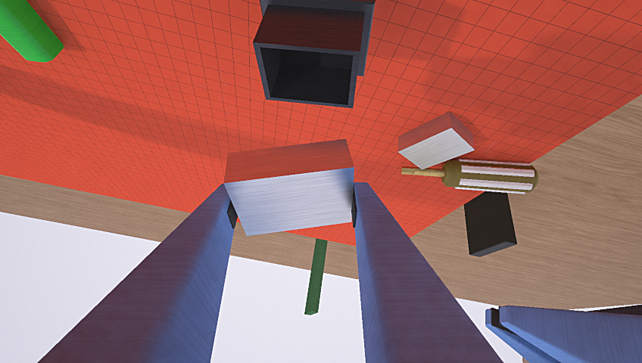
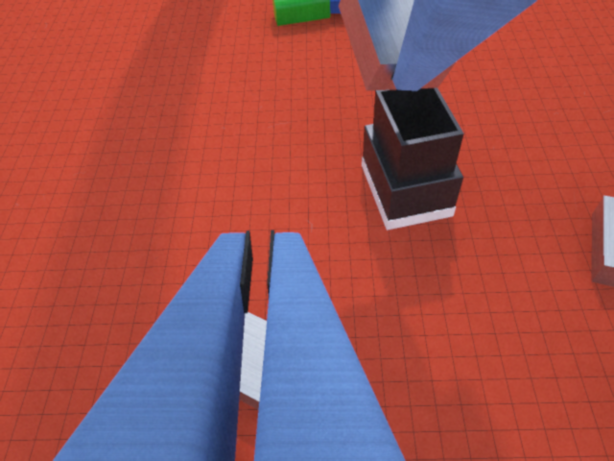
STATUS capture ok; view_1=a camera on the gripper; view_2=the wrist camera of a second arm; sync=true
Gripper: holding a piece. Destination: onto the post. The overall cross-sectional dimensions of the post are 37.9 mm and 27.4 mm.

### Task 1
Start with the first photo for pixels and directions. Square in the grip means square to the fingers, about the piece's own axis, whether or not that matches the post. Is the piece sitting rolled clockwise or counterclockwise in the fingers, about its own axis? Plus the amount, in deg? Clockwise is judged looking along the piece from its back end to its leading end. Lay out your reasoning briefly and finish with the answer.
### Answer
Across its leading end, its midline runs from [239, 182] to [345, 168]
Square in the fingers, that would run from [238, 180] to [345, 170]
So it's rolled about 2° counterclockwise
Answer: 2° counterclockwise
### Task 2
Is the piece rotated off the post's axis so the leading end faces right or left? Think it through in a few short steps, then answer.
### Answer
Leading end at [292, 175]
10 mm back along its center line: [294, 195]
If it were straight, that would be at [287, 198]
The difference has a component of 5.8 px right
At about 2.79 px/mm, that's 5.8 / 2.79 = 2.1 mm
Its back end leans asin(2.1 / 10) = 12° that way, so its leading end points left
Answer: left
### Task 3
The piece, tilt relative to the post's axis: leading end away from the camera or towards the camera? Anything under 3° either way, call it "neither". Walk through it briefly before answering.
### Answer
Leading end at [292, 175]
10 mm back along its center line: [294, 195]
If it were straight, that would be at [287, 198]
The difference has a component of 3.3 px towards the camera
At about 1.18 px/mm, that's 3.3 / 1.18 = 2.8 mm
Its back end leans asin(2.8 / 10) = 16° that way, so its leading end points away from the camera
Answer: away
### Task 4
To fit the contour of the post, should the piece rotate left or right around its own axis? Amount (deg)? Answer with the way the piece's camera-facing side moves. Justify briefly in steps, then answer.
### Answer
Across its leading end, its midline runs from [239, 182] to [345, 168]
Matched to the post, that would run from [238, 180] to [345, 170]
So it's rolled about 2° left
Answer: 2° right
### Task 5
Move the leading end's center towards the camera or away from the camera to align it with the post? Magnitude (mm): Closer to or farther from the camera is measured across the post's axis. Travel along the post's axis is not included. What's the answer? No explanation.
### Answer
16.1 mm towards
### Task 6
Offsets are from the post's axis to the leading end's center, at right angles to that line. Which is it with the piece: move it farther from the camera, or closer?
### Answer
Move it closer to the camera, 16.1 mm.
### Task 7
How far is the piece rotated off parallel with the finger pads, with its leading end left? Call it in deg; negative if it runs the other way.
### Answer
+7
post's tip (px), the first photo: [307, 78]
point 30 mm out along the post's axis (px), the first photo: [293, 139]
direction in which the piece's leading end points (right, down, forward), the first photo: [-0.13, -0.73, 0.67]
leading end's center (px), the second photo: [387, 46]
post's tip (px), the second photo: [417, 110]
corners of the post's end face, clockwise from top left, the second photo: [375, 89], [432, 78], [464, 133], [401, 145]
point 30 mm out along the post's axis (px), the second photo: [427, 51]
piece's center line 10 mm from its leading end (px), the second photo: [397, 27]
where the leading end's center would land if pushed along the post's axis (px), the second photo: [381, 116]
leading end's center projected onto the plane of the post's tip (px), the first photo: [307, 108]
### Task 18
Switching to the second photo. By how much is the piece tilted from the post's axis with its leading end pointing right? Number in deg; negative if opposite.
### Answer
-18
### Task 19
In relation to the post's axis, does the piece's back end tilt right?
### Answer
yes
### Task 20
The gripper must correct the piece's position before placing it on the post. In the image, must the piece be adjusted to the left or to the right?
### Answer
To the right
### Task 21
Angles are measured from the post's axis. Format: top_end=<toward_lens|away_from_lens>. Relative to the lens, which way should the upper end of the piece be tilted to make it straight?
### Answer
top_end=away_from_lens
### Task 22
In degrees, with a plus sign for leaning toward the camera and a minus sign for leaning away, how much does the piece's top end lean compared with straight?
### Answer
+9°
